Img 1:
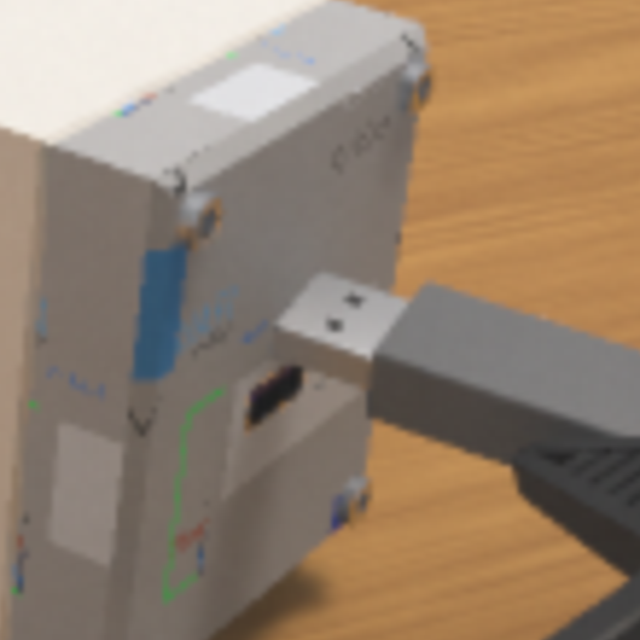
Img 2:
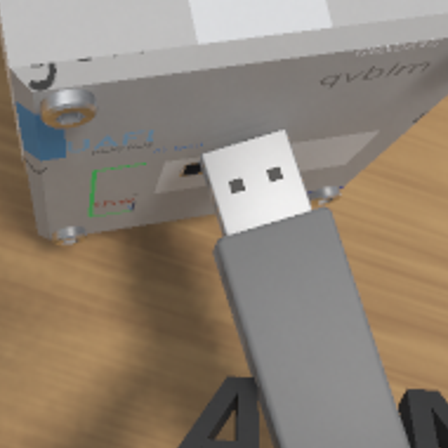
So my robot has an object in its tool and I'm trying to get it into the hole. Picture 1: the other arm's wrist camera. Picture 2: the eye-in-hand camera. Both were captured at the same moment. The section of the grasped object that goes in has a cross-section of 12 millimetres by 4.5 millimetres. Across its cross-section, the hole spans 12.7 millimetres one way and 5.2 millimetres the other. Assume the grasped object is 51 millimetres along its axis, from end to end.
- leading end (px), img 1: (294, 313)
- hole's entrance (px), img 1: (276, 391)
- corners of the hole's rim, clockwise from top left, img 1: (250, 391), (306, 350), (301, 390), (244, 433)
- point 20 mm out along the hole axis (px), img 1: (435, 450)
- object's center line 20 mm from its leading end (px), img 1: (463, 370)
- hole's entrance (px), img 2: (224, 164)
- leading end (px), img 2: (241, 145)
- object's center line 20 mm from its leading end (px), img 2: (286, 283)
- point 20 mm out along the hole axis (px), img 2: (252, 293)
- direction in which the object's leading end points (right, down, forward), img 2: [-0.29, -0.95, 0.11]
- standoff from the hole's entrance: 1 mm
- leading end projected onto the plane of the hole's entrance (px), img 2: (240, 139)
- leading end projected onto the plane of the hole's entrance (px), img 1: (287, 310)
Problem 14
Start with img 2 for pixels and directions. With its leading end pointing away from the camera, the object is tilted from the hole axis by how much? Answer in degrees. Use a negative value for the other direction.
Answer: -4.2
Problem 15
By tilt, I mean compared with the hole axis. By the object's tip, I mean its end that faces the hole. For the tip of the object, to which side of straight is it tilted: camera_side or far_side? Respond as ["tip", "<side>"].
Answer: ["tip", "camera_side"]
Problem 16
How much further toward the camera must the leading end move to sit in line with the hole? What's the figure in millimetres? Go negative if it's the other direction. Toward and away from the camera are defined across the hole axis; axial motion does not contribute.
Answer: -10
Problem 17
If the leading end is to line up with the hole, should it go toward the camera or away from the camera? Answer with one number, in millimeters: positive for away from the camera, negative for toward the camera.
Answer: 10
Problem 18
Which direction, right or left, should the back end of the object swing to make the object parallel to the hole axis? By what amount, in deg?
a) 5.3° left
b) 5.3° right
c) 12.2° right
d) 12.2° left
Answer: a
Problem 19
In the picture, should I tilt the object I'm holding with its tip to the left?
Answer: No
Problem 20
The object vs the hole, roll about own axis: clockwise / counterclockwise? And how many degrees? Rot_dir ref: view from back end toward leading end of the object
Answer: 8.4° counterclockwise
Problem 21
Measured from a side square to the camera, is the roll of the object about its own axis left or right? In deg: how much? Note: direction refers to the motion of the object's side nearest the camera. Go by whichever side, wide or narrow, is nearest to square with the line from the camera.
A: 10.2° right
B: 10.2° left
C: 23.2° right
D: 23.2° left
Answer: A
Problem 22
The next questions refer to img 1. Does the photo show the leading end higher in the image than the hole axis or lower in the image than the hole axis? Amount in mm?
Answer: 9 mm higher
